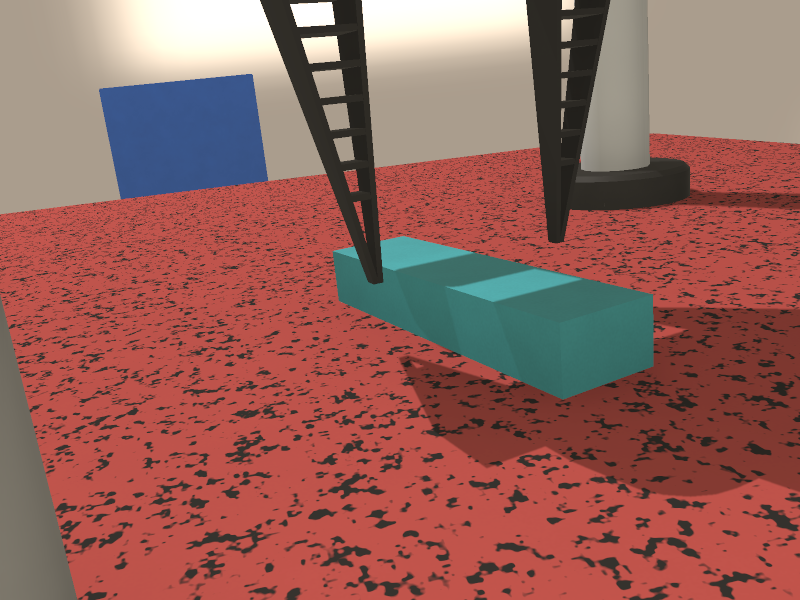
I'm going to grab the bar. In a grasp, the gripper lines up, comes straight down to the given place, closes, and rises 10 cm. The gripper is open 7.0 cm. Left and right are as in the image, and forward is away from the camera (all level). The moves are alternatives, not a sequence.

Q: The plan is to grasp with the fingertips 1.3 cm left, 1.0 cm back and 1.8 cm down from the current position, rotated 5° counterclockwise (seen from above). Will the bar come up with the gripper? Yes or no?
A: Yes

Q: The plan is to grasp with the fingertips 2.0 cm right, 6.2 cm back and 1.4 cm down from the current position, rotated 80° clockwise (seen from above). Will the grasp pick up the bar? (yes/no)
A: no

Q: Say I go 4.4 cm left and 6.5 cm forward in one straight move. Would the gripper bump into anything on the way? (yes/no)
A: no
